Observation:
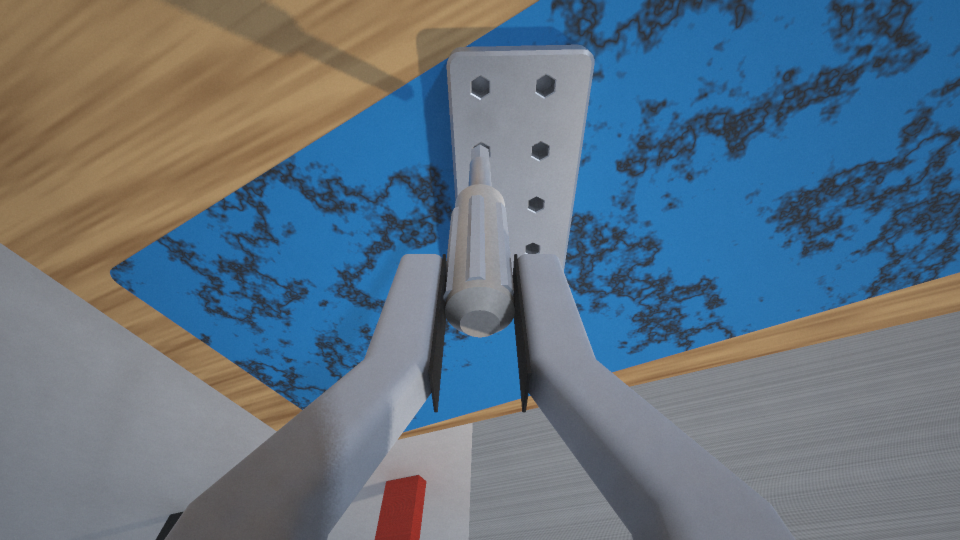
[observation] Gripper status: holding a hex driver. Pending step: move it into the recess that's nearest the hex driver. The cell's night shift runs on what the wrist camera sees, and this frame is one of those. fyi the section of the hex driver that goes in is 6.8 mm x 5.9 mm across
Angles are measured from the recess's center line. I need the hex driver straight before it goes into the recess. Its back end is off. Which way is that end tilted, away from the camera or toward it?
Away from the camera.

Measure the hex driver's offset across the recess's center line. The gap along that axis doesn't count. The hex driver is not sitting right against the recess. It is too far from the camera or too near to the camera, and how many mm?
Too near to the camera, by 4.9 mm.

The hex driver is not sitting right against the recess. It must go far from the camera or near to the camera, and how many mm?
Far from the camera, by 4.9 mm.
